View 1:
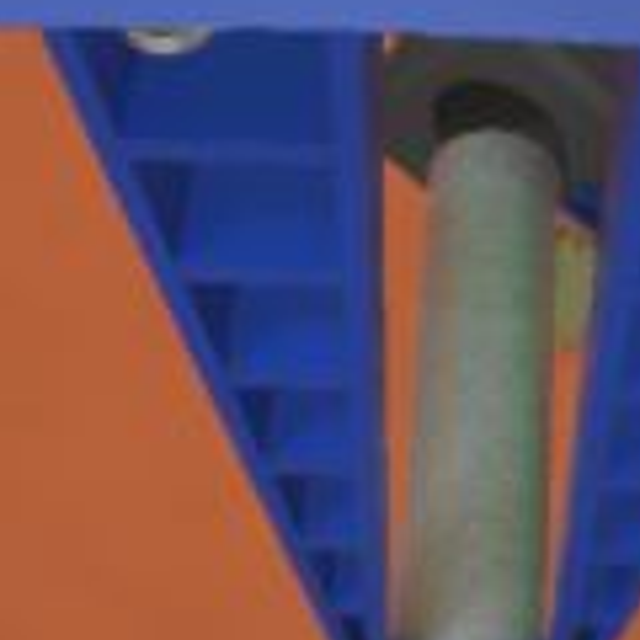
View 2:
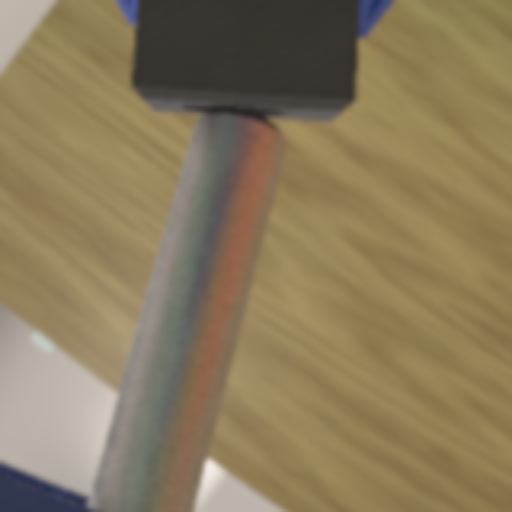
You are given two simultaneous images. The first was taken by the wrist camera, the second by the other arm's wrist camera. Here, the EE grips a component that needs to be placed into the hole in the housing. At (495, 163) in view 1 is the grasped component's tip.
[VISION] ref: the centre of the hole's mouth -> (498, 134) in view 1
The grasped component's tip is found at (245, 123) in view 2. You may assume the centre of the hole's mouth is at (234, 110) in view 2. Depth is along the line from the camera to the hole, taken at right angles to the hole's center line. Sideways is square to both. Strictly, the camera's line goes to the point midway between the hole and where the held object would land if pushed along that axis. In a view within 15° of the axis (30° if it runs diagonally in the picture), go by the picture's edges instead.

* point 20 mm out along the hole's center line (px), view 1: (434, 246)
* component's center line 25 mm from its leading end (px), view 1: (486, 319)
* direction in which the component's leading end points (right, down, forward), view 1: [0.01, -0.89, 0.45]
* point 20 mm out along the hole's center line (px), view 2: (227, 226)
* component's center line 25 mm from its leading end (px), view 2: (207, 261)
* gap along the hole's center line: 2.2 mm
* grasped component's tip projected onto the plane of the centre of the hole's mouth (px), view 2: (245, 110)
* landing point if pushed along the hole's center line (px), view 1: (501, 152)
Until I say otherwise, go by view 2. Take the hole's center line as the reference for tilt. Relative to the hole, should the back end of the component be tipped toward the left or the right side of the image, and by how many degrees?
Toward the right side, 11 degrees
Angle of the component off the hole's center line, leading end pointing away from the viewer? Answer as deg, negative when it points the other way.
16
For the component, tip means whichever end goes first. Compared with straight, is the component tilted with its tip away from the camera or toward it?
It's tilted with its tip away from the camera.
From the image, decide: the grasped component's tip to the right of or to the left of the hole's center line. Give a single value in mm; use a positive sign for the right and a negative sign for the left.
2.0
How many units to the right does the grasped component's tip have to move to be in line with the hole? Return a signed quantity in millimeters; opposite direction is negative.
-2.0
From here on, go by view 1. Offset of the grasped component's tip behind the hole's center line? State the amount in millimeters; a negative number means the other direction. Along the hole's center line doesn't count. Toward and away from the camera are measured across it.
2.6
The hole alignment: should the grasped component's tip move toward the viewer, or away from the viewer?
toward
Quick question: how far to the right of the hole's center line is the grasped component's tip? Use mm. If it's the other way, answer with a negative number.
1.5
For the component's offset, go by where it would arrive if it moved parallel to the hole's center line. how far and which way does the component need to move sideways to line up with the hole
1.5 mm left
